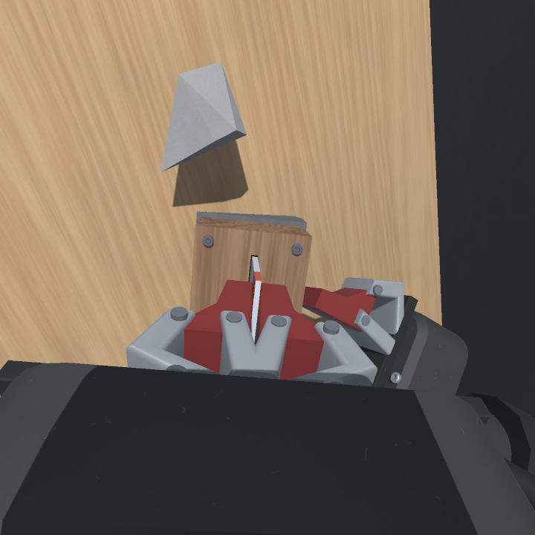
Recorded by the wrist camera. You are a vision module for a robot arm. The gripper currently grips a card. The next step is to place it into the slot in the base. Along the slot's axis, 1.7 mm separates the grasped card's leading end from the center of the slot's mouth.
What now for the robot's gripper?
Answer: It's lined up and straight, so push it straight in.

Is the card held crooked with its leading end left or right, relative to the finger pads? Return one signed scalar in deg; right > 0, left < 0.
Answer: -1.7

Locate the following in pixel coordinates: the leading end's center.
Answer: (251, 285)

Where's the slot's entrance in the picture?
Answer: (251, 284)

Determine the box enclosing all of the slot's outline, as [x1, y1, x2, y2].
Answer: [245, 254, 258, 313]

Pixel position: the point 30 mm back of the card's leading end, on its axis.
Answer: (254, 313)

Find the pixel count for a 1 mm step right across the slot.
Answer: 2.5

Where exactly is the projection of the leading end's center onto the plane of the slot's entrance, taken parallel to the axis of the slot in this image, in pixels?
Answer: (251, 284)

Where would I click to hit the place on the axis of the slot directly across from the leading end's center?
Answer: (251, 285)

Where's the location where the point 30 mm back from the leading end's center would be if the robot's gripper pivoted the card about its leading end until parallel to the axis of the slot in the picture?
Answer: (254, 313)
